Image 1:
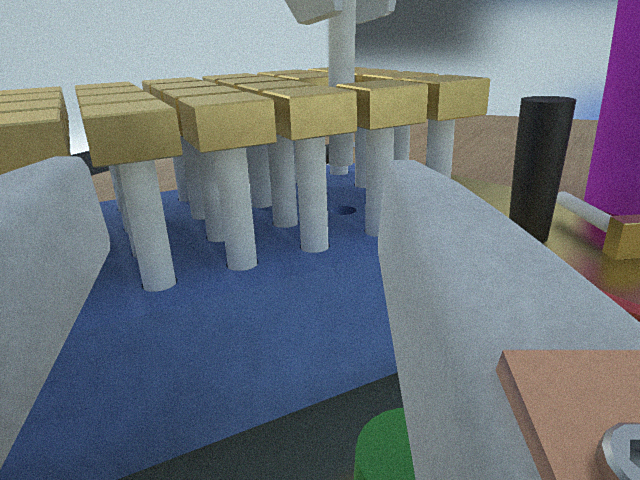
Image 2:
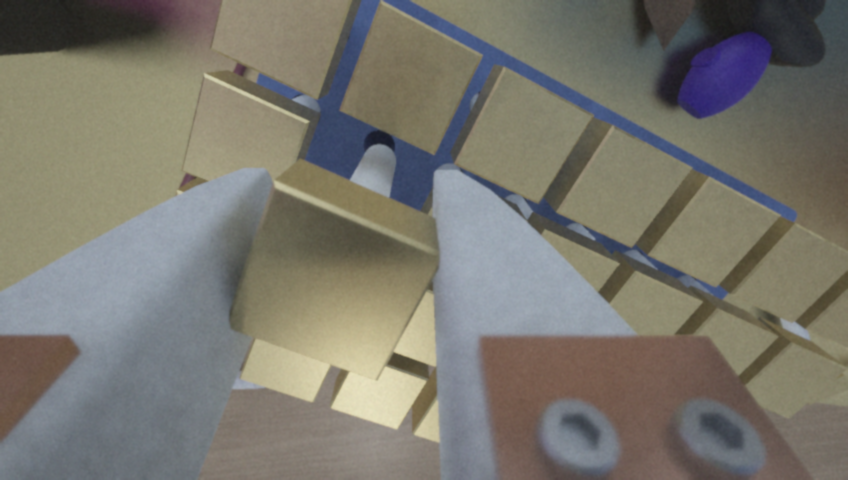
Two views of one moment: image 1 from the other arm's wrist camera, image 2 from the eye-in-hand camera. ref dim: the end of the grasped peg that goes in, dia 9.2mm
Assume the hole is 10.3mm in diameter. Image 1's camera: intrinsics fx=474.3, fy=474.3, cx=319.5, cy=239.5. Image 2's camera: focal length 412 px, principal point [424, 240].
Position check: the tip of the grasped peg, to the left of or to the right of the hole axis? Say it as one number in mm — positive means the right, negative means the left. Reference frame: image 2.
1.7
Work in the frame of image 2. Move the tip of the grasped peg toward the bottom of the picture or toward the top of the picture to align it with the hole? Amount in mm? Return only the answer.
0.2 mm down
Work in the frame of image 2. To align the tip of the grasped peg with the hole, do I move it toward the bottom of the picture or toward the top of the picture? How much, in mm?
0.2 mm down
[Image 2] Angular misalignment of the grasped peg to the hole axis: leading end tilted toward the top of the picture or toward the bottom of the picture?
down
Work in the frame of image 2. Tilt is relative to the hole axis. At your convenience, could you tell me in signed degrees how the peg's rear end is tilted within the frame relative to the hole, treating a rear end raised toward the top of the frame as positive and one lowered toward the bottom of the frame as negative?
+2°
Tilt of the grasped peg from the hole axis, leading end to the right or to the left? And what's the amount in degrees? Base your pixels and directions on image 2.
0°
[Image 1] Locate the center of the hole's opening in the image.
[343, 210]
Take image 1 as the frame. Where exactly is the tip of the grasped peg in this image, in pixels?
[340, 163]
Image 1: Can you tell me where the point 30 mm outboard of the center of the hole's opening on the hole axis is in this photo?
[342, 135]
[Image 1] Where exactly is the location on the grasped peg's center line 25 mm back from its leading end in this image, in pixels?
[341, 95]
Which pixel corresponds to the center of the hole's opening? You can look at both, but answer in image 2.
[379, 146]
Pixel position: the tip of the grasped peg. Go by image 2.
[379, 160]
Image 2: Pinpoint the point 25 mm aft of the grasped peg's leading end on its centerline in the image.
[370, 185]
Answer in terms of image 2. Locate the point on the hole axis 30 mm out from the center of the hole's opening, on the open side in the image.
[369, 171]
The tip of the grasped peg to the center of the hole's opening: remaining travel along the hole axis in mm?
19.7 mm
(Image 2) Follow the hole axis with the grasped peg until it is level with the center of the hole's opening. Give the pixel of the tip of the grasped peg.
[384, 145]
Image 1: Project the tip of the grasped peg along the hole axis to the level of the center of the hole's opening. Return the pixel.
[341, 211]
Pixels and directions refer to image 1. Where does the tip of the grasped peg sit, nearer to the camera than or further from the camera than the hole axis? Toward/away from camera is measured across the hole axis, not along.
nearer
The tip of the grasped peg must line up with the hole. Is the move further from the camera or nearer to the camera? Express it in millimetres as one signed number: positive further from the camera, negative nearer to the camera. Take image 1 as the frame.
1.5
